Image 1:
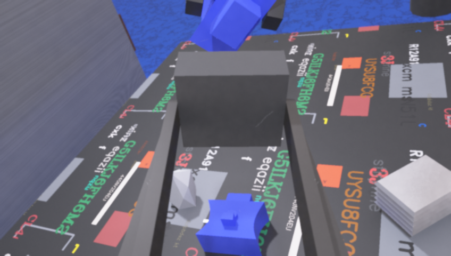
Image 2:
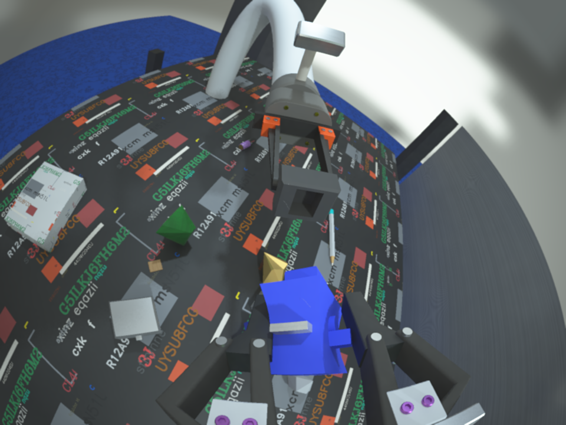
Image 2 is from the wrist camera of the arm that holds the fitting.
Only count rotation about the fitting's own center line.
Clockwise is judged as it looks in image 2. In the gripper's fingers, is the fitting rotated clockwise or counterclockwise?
Counterclockwise
